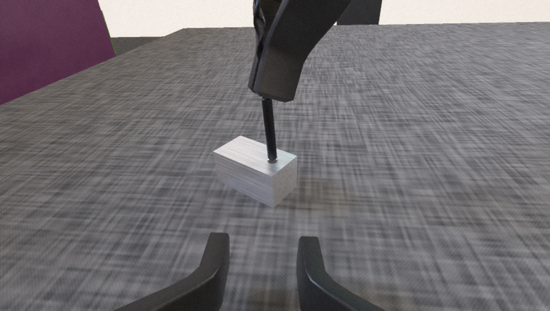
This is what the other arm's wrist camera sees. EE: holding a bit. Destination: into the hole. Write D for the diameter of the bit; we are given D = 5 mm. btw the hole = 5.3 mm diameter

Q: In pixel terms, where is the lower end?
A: (272, 158)

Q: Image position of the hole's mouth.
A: (272, 160)

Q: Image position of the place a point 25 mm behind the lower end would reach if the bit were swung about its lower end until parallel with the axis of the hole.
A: (270, 114)

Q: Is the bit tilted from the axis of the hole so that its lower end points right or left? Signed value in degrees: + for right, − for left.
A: 2.8

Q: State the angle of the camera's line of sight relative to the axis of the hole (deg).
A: 56.6

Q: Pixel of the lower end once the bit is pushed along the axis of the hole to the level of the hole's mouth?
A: (272, 160)

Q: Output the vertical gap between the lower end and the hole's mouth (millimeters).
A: 1.5

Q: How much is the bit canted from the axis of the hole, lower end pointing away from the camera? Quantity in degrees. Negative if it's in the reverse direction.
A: -2.8

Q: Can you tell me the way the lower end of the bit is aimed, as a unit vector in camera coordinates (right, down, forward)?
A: [0.08, 0.87, 0.49]

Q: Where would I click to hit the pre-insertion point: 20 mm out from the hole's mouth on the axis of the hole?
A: (271, 126)
